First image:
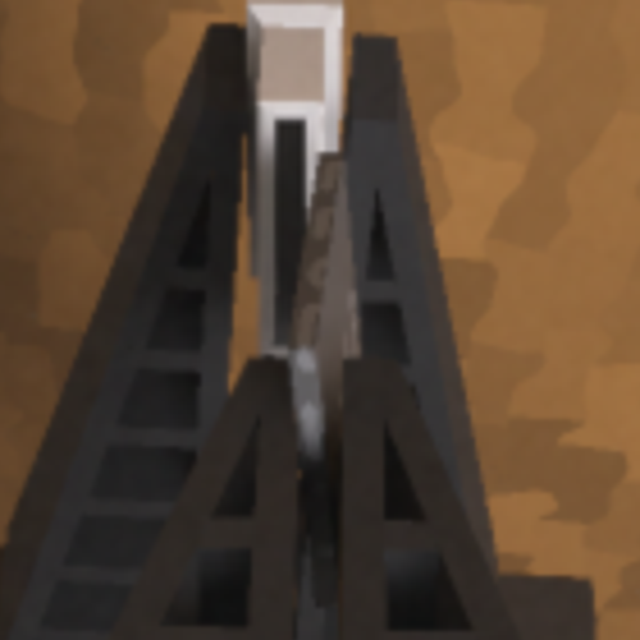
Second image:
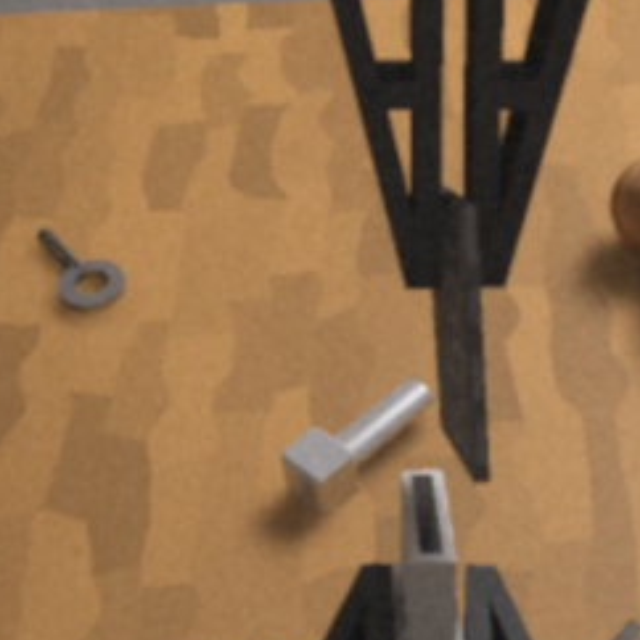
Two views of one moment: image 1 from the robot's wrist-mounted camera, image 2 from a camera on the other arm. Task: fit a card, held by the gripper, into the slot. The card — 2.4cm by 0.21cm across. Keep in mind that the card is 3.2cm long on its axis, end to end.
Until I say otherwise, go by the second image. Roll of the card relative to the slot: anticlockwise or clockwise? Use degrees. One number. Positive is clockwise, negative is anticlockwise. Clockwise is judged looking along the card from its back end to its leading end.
-6

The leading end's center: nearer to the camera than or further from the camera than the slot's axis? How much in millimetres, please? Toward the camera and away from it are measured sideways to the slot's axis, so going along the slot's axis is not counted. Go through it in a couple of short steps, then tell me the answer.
The second image: leading end at x=463, y=454, slot at x=426, y=511
The first image: leading end at x=342, y=272, slot at x=289, y=236
Let g be the gap along the axis, d the offset away from the second image's camera, and s the offset to the right in the second image
s ≈ 4.7 mm
In the second image it looks 7.2 mm out along the axis: 0.91 g + 0.41 d - 0.01 s = 7.2
In the first image it looks 2.9 mm out along the axis: 0.56 g - 0.83 d + 0.03 s = 2.9
Solving: g = 7.3 mm, d = 1.6 mm
=> further, 1.6 mm

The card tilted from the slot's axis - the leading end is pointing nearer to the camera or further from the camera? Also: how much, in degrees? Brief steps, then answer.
If it were straight, the card would be seen about 68° from end-on
It's seen about 72° from end-on
Its back end leans 72 - 68 = 4° further from the camera, so its leading end points nearer to the camera
=> nearer, 4°

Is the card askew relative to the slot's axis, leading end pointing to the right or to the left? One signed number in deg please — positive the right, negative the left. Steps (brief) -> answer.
Leading end at x=463, y=454
30 mm back along its center line: x=449, y=210
If it were straight, that would be at x=466, y=213
The difference has a component of 16.8 px to the left
At about 8.6 px/mm, that's 16.8 / 8.6 = 2.0 mm
Its back end leans asin(2.0 / 30) = 4° that way, so its leading end points to the right
=> 4

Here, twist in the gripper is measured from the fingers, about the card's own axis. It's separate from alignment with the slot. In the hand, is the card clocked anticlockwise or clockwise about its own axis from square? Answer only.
anticlockwise
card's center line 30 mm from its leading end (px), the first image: x=317, y=469
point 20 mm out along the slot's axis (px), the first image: x=283, y=370
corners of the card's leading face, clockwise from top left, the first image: x=318, y=150, x=343, y=149, x=364, y=387, x=341, y=387
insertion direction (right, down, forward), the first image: [-0.02, -0.60, 0.80]
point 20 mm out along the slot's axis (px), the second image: x=426, y=360
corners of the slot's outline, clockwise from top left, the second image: x=410, y=473, x=432, y=473, x=443, y=554, x=419, y=554
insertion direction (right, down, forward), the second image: [-0.01, 0.89, 0.46]
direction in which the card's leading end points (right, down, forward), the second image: [0.06, 0.92, 0.39]
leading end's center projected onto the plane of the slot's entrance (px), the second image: x=463, y=506
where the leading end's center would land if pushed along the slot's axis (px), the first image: x=342, y=226
